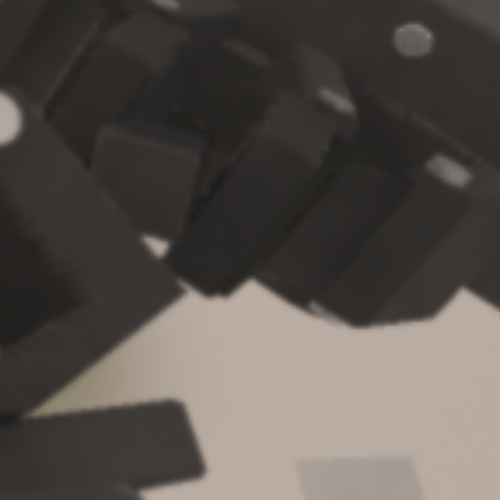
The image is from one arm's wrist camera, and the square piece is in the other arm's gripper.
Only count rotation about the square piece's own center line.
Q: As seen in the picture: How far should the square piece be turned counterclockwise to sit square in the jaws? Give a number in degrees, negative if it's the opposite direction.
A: -19.5

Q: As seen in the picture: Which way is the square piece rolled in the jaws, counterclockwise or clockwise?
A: counterclockwise
